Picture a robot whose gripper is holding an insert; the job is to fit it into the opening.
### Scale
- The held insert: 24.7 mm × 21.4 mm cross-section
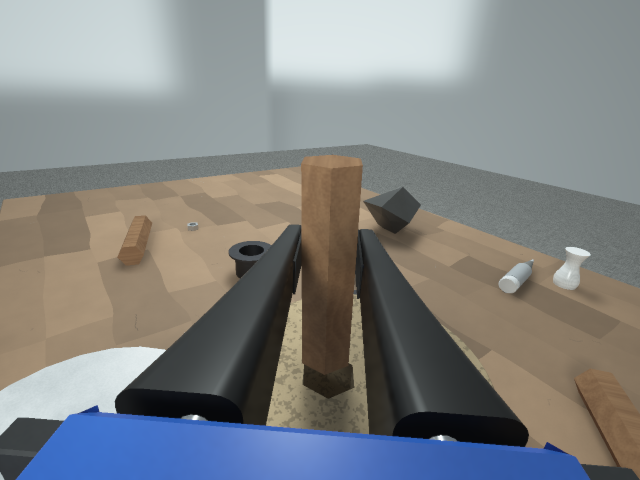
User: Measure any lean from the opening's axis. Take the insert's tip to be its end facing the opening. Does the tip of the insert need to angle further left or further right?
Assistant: Further left

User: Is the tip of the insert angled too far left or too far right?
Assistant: Too far right

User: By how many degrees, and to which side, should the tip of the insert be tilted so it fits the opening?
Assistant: 2° to the left

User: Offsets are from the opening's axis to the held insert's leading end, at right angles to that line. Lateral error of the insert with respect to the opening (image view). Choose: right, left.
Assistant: Left
